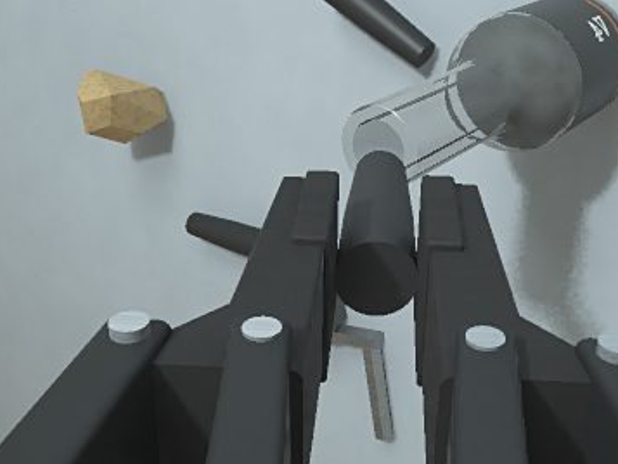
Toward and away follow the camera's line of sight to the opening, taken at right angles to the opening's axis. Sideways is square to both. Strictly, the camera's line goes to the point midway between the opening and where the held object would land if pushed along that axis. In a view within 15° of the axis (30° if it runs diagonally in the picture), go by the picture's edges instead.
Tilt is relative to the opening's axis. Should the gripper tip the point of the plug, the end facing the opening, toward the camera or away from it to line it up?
Toward the camera
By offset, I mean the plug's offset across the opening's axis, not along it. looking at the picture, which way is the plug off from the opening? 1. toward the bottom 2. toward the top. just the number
1
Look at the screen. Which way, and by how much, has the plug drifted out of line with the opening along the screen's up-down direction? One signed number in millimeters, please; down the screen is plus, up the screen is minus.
+5 mm
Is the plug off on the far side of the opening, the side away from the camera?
No
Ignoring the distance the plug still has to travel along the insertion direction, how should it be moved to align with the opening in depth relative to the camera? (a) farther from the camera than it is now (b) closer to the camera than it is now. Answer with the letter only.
a
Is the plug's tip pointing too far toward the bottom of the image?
No
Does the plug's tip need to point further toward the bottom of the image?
Yes
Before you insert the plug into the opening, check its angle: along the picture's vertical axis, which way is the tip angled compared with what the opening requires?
Up
